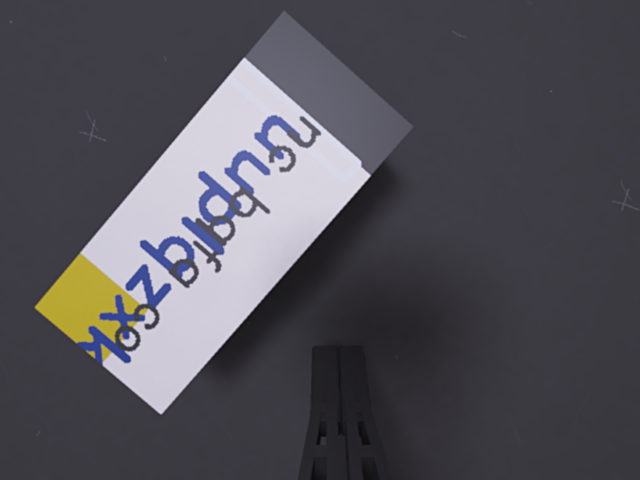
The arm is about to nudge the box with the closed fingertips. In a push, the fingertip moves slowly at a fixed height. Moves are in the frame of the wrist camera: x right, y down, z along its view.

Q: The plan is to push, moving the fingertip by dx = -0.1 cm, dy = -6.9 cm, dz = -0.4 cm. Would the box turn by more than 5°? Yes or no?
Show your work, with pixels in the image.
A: The push goes from (337, 353) to (334, 172).
In the image, it goes mostly up.
The center of mass is at (240, 219). Projected to the push's height, it's at (247, 219).
The push's line passes right of the center of mass.
Pushing up, right of the center of mass, turns it counterclockwise.
Answer: Yes
